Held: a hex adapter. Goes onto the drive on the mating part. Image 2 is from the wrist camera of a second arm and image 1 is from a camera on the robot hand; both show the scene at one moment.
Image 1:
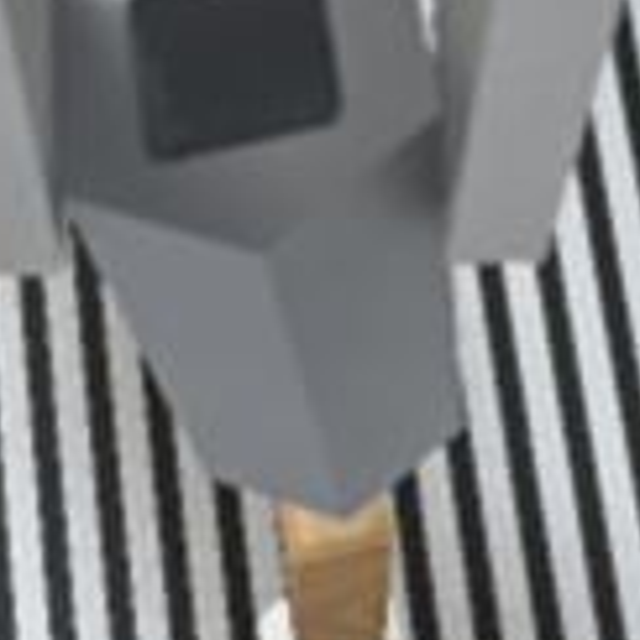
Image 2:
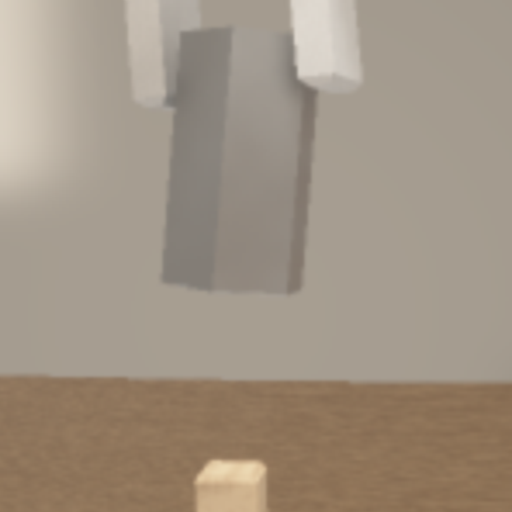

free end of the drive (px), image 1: (332, 502)
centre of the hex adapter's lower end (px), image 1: (324, 385)
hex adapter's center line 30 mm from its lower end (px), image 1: (255, 140)
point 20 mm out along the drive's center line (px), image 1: (329, 398)
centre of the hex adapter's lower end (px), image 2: (232, 287)
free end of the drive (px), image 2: (230, 467)
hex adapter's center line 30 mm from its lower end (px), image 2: (248, 85)
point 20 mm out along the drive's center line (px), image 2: (225, 335)
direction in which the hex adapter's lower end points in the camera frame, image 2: [-0.08, 0.99, 0.11]
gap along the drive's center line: 27 mm
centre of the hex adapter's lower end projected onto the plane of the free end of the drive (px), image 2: (238, 463)
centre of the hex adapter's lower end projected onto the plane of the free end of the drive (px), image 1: (328, 527)

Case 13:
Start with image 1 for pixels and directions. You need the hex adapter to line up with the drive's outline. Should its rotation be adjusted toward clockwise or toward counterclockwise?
It should be adjusted toward counterclockwise.

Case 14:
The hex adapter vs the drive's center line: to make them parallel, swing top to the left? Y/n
no

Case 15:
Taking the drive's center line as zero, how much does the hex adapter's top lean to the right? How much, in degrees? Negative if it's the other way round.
-6

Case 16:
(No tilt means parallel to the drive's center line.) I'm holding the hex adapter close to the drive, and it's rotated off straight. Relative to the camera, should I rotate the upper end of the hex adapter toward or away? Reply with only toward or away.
away

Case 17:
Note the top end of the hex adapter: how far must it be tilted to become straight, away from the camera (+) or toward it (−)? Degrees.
2°

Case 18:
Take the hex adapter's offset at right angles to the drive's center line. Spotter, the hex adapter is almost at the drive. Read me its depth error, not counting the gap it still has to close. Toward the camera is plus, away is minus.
+2 mm

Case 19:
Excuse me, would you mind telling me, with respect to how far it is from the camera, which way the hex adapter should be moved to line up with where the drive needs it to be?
Farther from the camera
